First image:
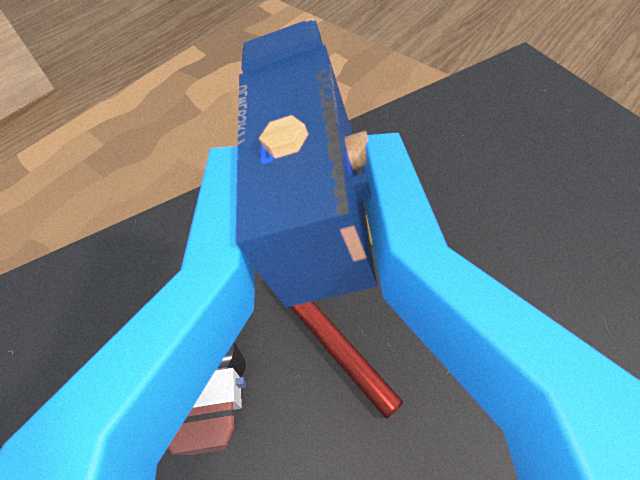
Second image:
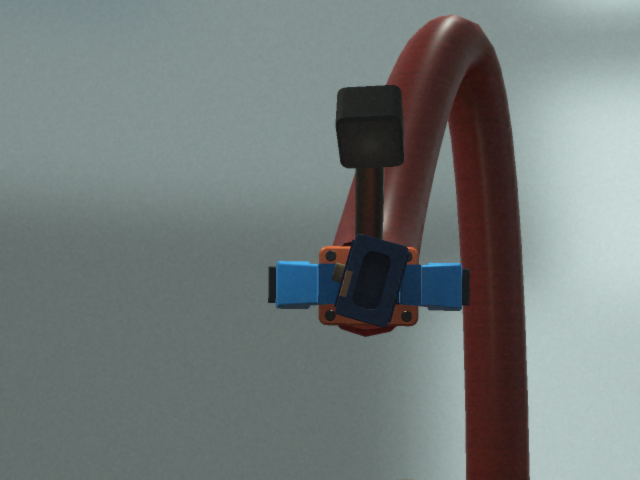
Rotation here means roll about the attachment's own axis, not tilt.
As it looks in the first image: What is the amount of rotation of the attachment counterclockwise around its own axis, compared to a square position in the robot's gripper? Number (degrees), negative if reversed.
15

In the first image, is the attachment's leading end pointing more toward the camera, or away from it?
Away
